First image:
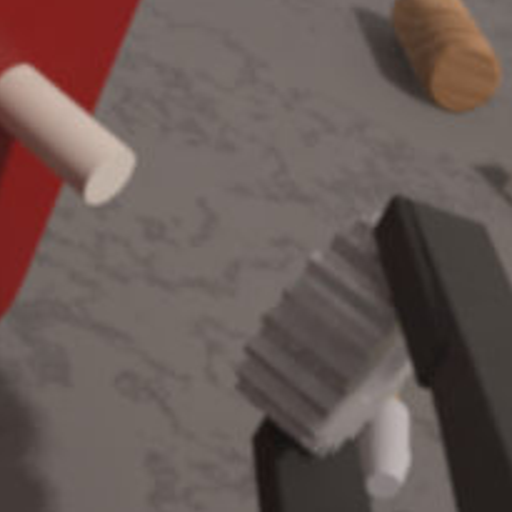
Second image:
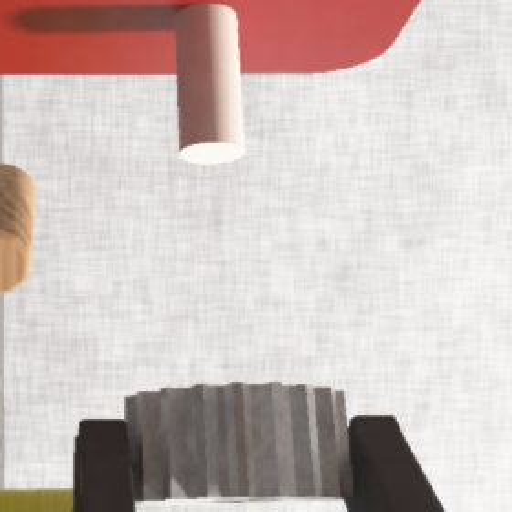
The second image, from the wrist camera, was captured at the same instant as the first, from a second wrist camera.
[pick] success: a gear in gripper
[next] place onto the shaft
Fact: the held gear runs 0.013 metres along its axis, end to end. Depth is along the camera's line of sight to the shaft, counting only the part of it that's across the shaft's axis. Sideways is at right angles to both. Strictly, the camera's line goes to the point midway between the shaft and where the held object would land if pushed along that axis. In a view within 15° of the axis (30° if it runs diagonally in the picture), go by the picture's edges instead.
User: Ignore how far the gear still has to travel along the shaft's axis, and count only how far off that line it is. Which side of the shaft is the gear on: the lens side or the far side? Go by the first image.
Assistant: the far side

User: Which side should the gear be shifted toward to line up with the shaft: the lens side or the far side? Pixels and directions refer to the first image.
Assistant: the lens side

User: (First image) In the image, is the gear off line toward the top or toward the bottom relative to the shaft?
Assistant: Toward the top

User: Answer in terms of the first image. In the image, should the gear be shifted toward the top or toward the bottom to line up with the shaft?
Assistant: Toward the bottom
